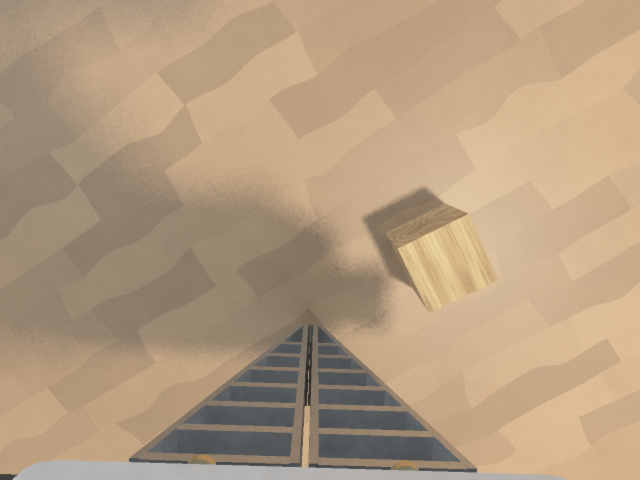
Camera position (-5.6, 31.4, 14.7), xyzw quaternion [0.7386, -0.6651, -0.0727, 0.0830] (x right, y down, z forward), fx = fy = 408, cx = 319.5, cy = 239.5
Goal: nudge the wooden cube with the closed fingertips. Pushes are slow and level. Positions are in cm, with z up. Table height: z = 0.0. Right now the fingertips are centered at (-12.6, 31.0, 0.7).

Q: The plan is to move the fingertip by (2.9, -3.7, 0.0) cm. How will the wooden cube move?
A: It slides, and turns counterclockwise by about 30° (seen from above).

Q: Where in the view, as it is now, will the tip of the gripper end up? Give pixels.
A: (419, 278)

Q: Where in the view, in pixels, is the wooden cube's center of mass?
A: (437, 254)

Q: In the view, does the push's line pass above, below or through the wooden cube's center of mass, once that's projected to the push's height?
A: Below it

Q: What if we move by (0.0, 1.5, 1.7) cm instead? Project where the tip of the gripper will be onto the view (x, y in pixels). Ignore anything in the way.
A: (263, 361)
